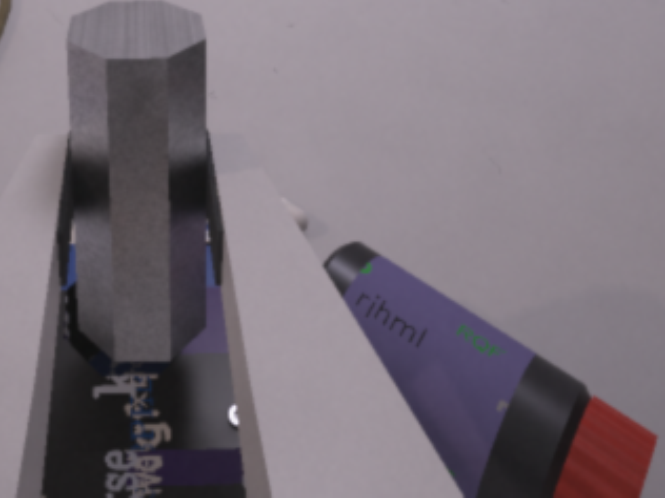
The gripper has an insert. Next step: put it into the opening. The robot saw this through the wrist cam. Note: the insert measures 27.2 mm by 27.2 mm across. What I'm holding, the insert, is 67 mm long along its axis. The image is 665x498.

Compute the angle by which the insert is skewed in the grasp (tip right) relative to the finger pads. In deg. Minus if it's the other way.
0

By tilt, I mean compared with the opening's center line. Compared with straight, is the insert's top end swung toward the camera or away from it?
The top end is swung away from the camera.

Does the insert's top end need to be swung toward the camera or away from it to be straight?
The top end needs to be swung toward the camera.

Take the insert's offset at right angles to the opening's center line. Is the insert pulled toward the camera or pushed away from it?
pulled

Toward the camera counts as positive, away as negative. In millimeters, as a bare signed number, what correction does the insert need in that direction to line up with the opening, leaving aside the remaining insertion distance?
-11.1

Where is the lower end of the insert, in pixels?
(141, 306)

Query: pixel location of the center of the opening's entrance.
(129, 310)

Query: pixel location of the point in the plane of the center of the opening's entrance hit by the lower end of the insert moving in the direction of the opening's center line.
(142, 355)

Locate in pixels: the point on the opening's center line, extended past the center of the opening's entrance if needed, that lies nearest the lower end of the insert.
(128, 264)

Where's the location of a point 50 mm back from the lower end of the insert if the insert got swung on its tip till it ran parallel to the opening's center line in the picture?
(139, 120)
